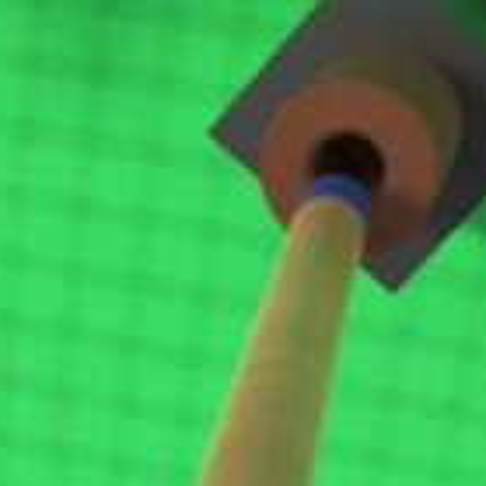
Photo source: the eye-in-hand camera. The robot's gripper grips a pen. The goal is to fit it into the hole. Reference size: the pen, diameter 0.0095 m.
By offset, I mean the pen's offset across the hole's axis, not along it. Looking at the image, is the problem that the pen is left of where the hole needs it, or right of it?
It's left of it.
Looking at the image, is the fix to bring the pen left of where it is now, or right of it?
The fix is to bring it right.
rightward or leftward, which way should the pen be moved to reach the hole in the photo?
rightward
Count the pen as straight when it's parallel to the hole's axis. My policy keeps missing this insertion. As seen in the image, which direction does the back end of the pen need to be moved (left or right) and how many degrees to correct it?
Left, 5 degrees
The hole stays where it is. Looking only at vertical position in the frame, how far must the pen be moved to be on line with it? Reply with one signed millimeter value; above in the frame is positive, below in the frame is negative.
+4 mm
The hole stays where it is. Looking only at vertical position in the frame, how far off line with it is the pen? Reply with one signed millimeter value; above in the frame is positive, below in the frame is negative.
-4 mm
